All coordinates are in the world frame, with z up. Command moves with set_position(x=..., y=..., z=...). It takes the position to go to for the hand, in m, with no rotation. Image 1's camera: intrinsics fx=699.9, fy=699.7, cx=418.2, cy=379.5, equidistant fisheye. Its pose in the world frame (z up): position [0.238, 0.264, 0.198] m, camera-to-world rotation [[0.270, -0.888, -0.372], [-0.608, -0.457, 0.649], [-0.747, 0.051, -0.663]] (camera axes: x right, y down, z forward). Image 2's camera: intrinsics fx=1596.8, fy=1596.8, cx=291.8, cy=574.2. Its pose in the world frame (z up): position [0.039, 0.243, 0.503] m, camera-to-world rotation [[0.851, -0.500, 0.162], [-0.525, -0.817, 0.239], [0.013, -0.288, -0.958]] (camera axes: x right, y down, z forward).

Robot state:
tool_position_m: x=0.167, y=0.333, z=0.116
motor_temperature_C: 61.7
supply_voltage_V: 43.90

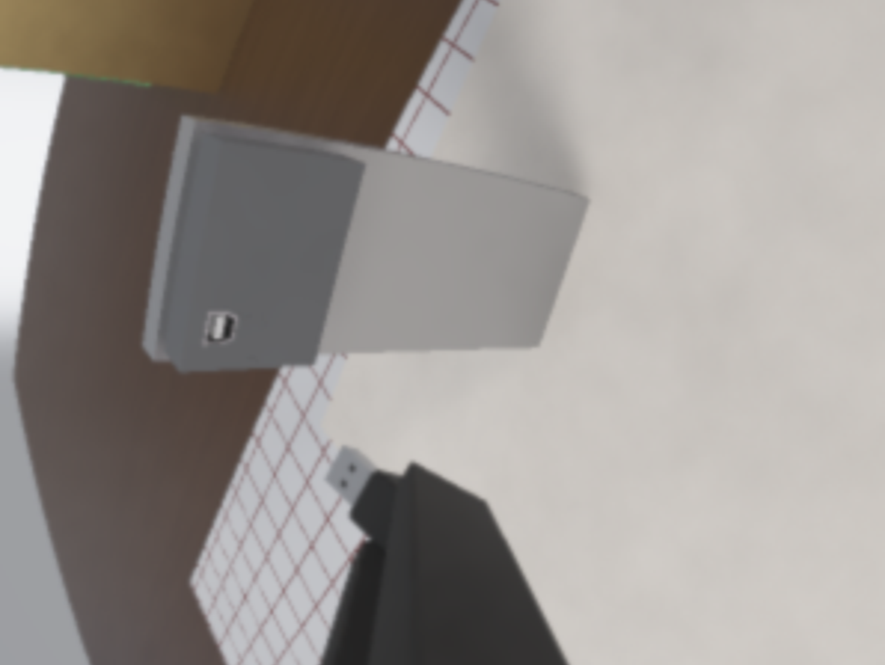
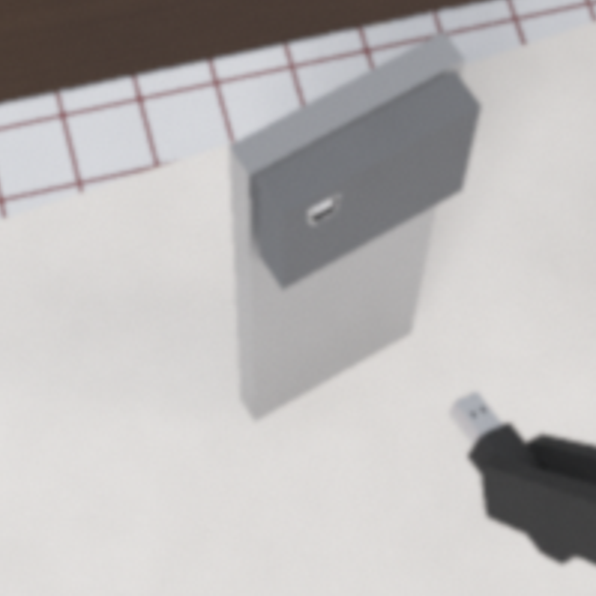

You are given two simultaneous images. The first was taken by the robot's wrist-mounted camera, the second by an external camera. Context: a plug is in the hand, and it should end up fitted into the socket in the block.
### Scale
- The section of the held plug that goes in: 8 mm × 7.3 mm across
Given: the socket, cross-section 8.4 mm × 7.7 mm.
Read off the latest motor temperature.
61.7 C
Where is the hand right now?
x=0.167, y=0.333, z=0.116
